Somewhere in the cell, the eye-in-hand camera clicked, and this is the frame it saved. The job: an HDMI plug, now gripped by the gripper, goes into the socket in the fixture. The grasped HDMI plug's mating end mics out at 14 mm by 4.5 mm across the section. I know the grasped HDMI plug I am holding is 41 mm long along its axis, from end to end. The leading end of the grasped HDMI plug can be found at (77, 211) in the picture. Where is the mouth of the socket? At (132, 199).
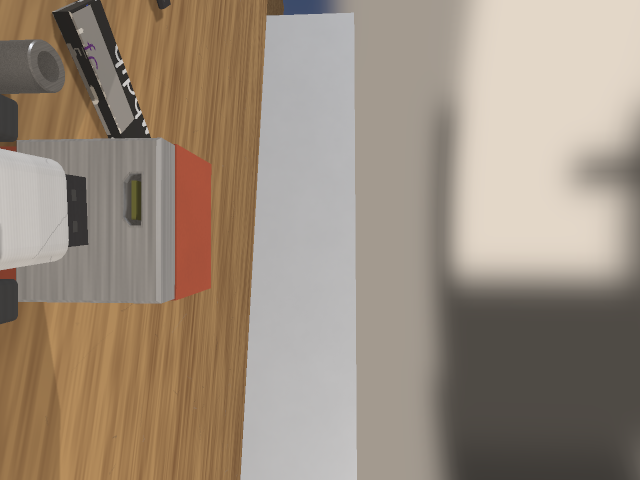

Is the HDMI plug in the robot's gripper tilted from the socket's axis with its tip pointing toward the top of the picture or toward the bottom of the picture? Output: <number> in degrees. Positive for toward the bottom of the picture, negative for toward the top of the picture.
-3

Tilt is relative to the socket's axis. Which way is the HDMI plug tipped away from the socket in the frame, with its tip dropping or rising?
rising

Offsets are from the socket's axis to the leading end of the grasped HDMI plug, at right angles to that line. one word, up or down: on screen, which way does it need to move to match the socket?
up

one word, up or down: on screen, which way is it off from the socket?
down
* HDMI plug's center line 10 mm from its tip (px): (42, 210)

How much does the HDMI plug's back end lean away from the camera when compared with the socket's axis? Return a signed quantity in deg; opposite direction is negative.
-3

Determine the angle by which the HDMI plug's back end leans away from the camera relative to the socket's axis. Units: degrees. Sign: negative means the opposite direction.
-3
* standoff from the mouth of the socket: 29 mm
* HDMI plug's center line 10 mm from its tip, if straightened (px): (39, 207)

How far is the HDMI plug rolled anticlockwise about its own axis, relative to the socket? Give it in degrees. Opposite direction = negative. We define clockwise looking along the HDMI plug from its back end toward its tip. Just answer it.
0

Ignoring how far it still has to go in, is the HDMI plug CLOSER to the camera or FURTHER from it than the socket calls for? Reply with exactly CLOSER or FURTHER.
CLOSER

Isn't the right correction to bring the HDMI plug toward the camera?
No
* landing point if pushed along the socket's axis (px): (146, 219)
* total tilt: 4°
